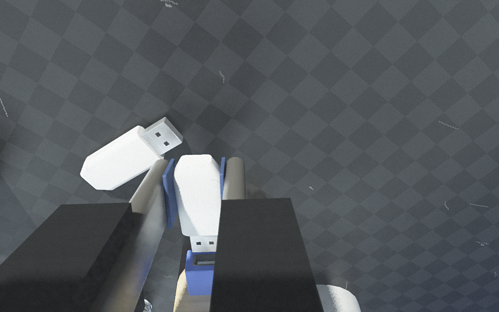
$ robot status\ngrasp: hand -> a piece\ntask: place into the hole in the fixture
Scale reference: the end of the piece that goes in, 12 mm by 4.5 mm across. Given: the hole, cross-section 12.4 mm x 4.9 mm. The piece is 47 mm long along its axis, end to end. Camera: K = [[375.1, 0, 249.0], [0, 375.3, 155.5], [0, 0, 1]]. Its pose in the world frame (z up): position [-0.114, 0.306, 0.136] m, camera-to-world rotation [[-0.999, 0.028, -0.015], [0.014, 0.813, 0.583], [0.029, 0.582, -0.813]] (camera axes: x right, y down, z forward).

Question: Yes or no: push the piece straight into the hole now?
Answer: Yes. It's lined up and straight, so slide it straight in.
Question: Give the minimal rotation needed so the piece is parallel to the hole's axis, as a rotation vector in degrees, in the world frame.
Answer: [0, 0, 0]
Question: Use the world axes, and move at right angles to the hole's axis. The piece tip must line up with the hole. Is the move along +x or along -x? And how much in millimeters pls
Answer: 0 mm
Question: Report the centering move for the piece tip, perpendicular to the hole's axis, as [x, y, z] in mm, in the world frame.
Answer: [-0.2, 0.0, 0.0]
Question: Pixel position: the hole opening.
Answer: (208, 259)
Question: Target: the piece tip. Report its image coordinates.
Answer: (206, 248)
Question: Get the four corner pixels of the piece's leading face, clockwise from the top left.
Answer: (193, 244), (220, 243), (220, 251), (192, 252)
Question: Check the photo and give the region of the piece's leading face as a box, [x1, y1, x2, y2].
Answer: [192, 243, 220, 252]
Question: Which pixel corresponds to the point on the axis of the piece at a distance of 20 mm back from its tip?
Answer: (202, 214)
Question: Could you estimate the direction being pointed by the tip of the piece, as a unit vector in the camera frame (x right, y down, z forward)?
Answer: [0.01, 0.81, 0.58]
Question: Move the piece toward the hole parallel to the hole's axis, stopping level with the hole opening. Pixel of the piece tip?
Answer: (207, 259)
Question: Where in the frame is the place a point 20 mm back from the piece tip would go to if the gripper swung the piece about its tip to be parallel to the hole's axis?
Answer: (202, 214)
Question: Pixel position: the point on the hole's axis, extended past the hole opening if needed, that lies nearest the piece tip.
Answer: (207, 248)
